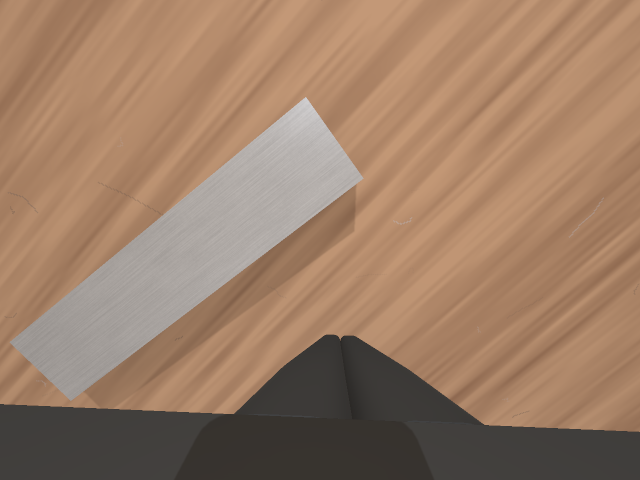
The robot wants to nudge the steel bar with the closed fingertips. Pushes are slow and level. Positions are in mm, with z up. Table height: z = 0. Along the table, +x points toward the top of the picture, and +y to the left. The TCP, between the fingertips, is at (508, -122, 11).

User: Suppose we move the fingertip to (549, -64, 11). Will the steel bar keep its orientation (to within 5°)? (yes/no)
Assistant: no
